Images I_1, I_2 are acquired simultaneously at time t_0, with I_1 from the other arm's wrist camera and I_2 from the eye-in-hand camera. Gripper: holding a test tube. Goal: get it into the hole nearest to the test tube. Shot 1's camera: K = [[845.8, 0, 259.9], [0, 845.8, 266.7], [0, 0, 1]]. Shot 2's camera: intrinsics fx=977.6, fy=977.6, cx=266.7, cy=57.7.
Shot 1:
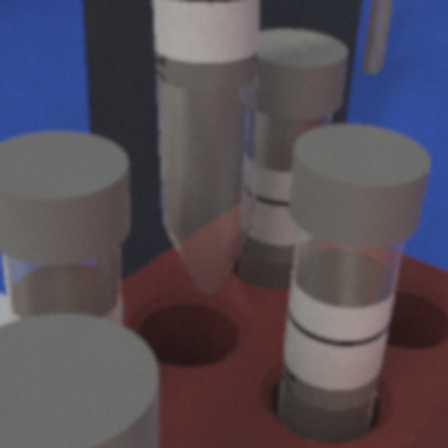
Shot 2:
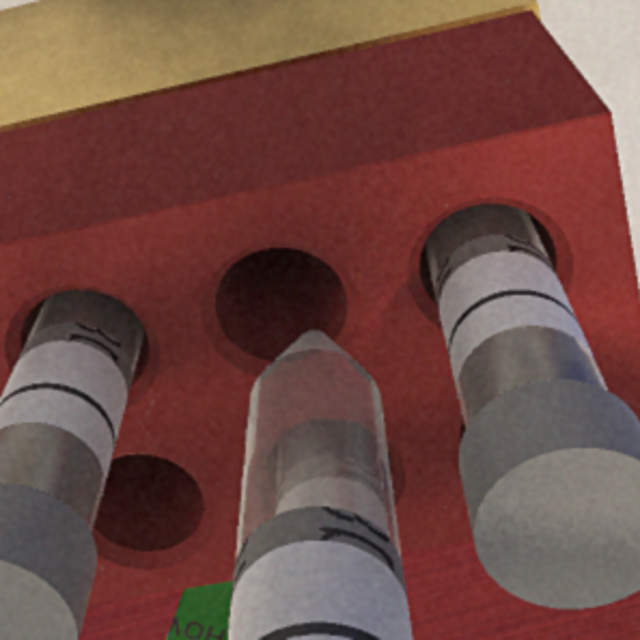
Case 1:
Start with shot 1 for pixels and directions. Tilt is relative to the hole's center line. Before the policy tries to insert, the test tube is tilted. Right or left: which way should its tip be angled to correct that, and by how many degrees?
Left, 2 degrees

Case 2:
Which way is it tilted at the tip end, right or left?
right

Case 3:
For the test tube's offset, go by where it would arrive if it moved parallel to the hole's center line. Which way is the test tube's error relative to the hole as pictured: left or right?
Right

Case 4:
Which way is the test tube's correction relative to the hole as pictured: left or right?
Left

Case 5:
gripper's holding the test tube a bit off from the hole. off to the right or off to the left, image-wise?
to the right

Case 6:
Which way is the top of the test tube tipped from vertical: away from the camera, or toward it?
away

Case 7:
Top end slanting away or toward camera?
away

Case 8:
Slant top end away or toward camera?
toward

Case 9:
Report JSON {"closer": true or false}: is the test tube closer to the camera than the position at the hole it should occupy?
{"closer": false}

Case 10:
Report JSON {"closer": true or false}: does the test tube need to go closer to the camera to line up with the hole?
{"closer": true}
